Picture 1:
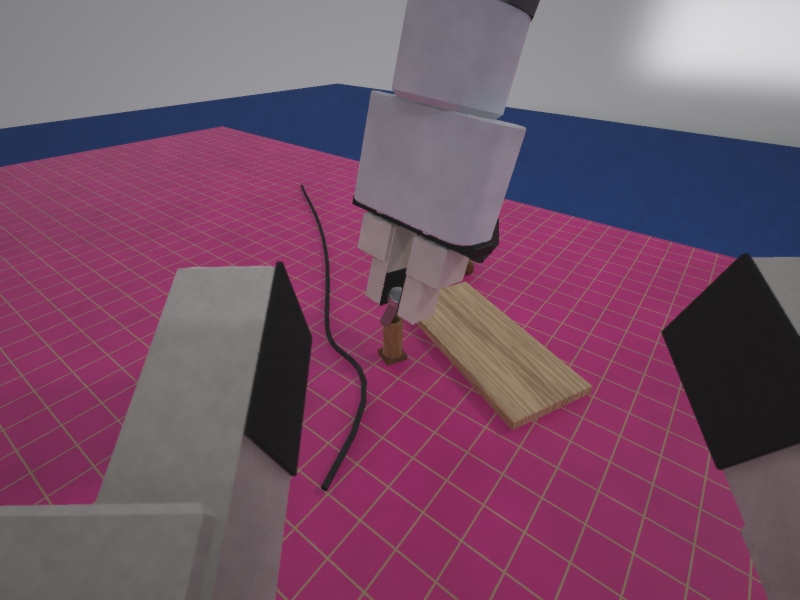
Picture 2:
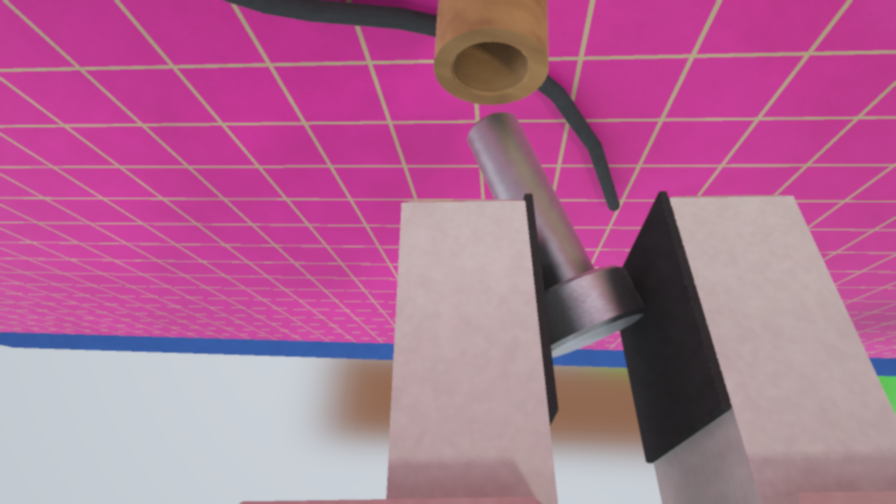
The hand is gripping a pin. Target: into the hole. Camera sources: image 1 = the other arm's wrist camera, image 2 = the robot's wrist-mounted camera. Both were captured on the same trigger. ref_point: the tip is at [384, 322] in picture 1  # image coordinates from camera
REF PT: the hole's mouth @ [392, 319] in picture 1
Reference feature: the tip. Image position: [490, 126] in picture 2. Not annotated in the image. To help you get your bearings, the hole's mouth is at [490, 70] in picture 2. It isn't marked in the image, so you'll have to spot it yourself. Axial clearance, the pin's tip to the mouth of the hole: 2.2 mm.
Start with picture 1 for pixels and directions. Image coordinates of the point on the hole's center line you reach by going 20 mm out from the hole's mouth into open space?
[393, 295]
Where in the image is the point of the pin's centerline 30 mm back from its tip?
[399, 295]
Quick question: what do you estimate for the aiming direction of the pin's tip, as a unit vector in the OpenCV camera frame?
[-0.33, 0.60, 0.73]
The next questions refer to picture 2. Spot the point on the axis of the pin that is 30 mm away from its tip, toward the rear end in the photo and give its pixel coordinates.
[589, 329]
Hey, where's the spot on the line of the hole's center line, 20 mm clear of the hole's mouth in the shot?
[487, 220]
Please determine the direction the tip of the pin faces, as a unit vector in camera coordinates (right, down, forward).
[-0.36, -0.87, 0.35]
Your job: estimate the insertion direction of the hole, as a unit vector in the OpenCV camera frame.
[0.04, -0.93, 0.36]
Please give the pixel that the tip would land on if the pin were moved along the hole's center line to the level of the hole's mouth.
[490, 112]
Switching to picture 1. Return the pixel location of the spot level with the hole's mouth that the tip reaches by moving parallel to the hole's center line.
[384, 325]
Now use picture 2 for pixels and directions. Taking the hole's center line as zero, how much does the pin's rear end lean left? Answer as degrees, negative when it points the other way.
-24
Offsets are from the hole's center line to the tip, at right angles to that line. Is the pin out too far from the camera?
Yes
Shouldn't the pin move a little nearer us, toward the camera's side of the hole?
Yes
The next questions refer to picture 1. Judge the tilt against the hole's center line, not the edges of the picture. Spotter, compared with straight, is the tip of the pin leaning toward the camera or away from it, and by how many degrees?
Away from the camera, 16°
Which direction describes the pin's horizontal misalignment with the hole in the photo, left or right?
Left
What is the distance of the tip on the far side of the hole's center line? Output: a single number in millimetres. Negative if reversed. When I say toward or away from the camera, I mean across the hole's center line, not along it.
-6.8
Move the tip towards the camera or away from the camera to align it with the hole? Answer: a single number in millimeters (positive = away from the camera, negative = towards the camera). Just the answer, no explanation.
6.8
